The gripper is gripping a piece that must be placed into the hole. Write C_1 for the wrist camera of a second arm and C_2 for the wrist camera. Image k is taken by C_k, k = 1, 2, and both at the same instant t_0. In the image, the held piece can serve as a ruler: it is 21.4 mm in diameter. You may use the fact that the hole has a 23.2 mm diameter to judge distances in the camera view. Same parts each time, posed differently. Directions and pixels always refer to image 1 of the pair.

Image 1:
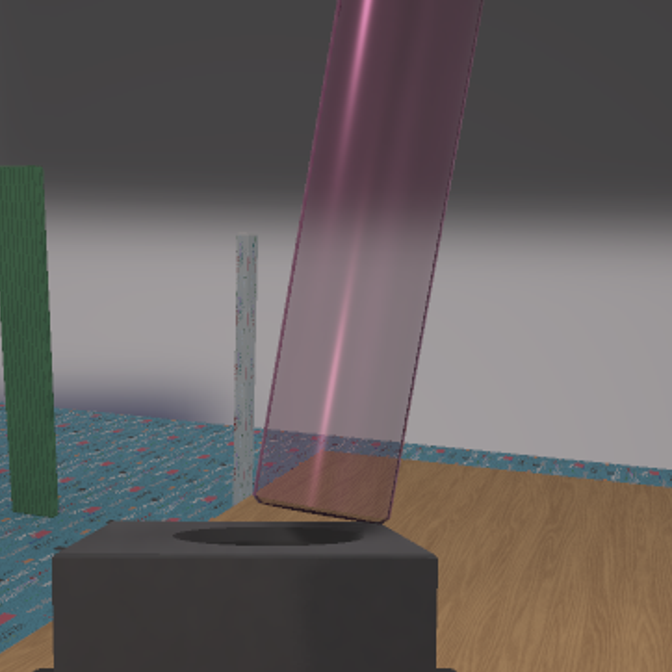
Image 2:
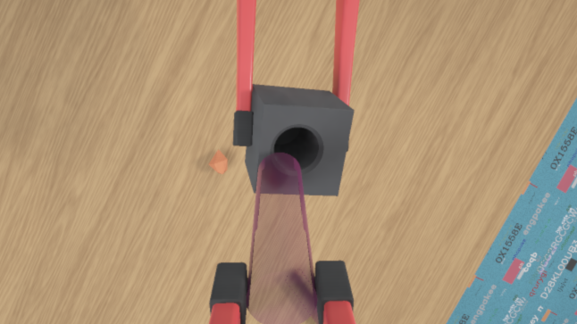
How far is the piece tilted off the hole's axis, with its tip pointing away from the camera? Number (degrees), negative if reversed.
-2
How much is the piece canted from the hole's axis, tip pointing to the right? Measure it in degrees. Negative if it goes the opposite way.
-9
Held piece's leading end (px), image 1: (319, 513)
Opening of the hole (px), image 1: (268, 535)

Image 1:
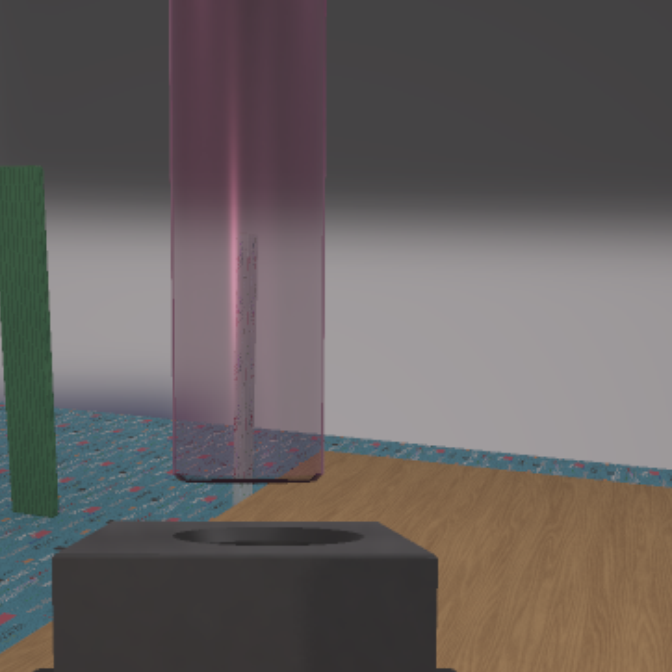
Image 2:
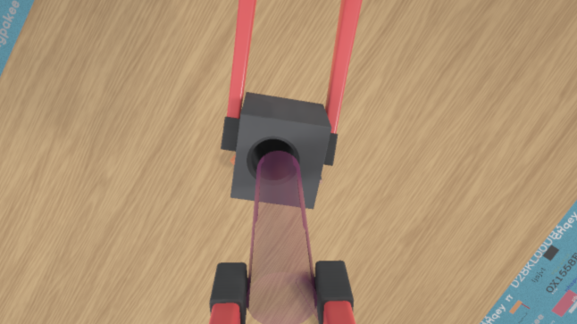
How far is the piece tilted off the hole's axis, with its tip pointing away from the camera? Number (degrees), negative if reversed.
0
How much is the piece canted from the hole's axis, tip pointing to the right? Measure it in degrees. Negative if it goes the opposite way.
0
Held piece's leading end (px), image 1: (248, 481)
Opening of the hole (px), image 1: (268, 535)

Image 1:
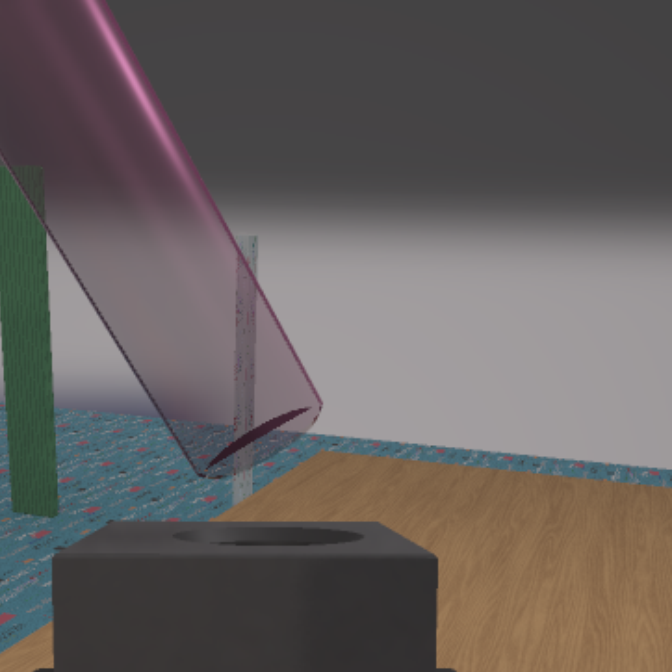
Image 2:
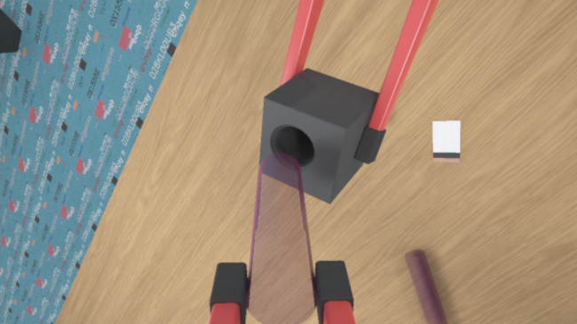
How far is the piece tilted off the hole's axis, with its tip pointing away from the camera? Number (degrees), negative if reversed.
17
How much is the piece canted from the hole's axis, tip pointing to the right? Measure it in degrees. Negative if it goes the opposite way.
29
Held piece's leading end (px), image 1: (261, 442)
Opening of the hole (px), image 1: (268, 535)

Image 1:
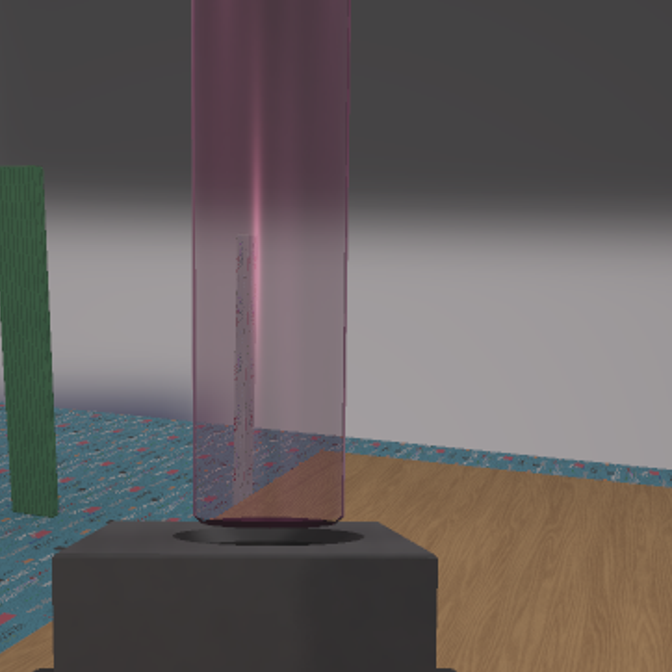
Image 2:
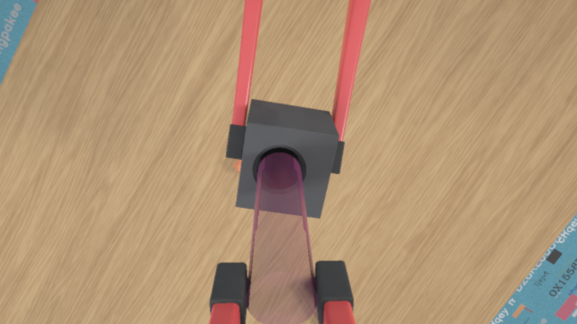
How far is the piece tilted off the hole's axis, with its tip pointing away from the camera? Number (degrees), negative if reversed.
0
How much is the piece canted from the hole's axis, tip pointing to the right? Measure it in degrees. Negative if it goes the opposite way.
0
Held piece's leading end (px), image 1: (268, 522)
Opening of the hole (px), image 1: (268, 535)

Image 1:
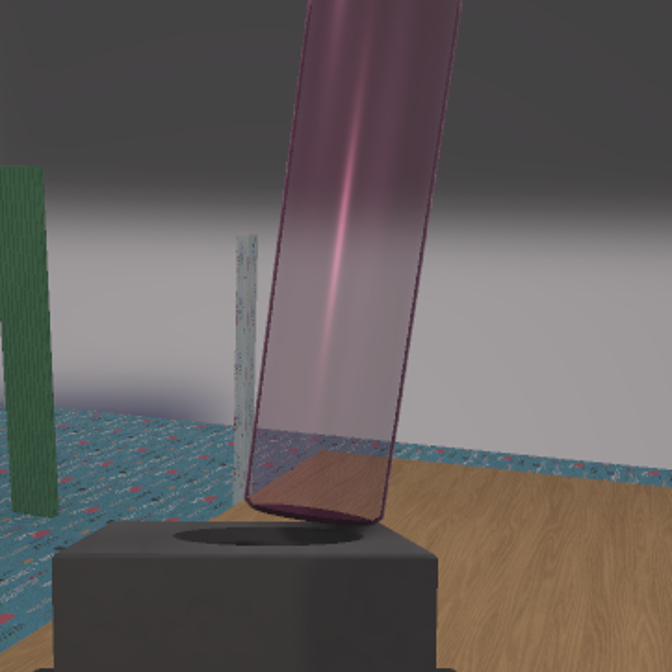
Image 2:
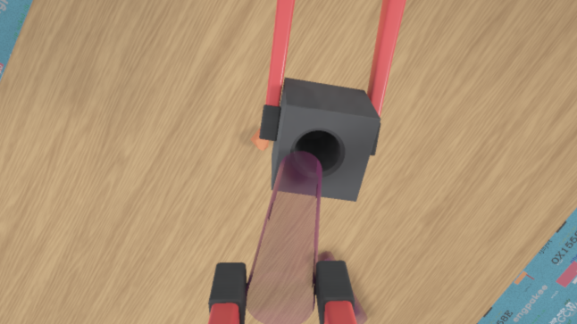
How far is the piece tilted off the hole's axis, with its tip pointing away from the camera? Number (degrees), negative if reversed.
2
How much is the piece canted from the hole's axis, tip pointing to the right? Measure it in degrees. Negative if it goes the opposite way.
-7
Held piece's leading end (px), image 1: (312, 514)
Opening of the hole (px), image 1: (268, 535)

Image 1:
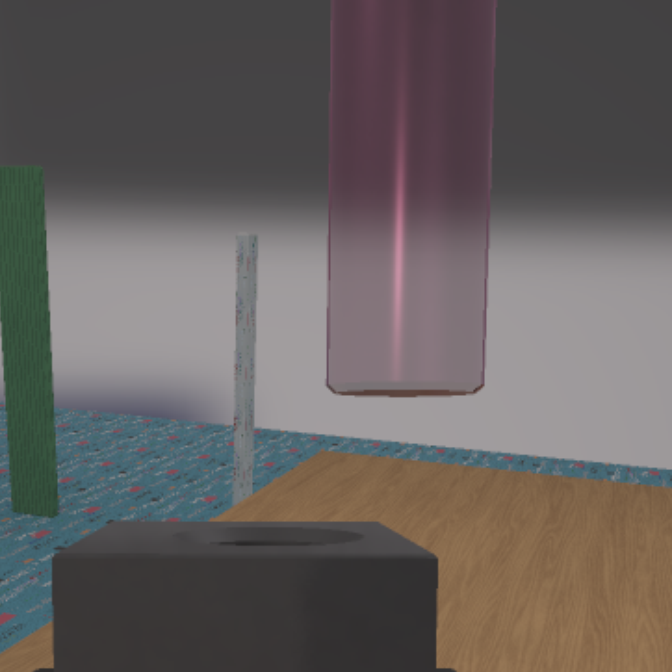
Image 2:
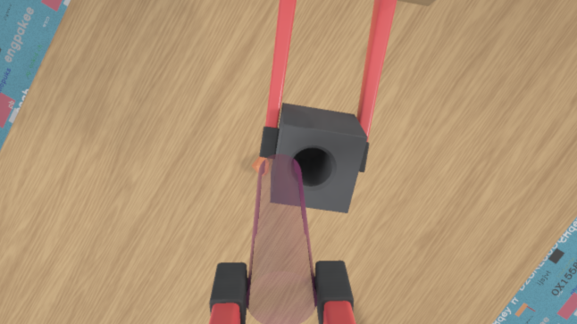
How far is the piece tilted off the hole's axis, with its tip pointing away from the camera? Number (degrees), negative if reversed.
0
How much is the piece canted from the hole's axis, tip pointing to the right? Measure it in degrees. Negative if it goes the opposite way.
0
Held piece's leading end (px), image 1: (404, 393)
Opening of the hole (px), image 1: (268, 535)
